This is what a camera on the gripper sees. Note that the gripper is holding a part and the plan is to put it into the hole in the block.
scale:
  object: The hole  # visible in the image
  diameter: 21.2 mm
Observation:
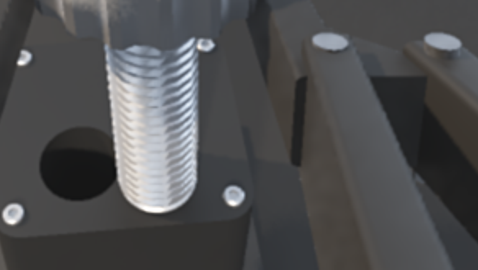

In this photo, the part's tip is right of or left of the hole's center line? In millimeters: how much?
19 mm right
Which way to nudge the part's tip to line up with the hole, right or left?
left
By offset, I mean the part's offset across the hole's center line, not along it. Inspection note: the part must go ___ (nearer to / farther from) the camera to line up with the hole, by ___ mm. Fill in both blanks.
Farther from, 7 mm
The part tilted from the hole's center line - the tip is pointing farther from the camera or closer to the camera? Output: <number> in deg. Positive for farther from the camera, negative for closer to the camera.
-1
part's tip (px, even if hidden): (157, 177)
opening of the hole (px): (80, 162)
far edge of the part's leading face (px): (154, 145)
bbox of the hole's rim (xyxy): [39, 126, 121, 201]
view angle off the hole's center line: 32°
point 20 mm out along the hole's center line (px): (74, 116)
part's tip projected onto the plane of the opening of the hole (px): (157, 180)
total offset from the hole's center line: 21 mm
